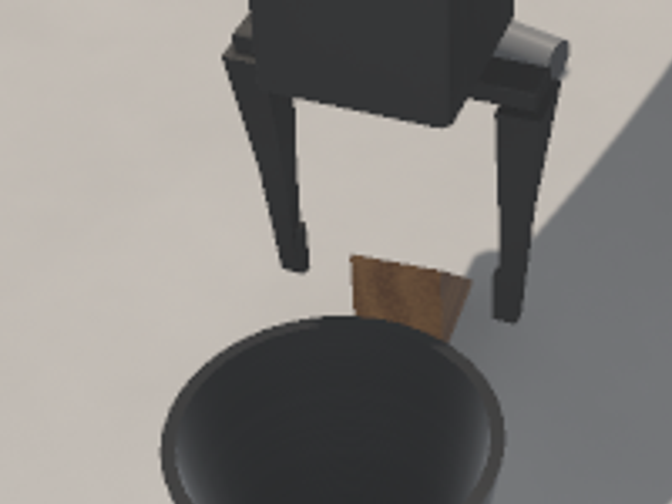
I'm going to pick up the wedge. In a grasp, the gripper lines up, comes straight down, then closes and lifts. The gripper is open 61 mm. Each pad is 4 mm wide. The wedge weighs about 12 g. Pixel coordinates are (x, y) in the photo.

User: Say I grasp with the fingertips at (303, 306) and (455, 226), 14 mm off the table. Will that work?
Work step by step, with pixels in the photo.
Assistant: Way in: clear.
The fingers overlap it by 7 mm from their tips.
They meet a corner or a slope.
That's too steep for friction to hold.
Answer: No
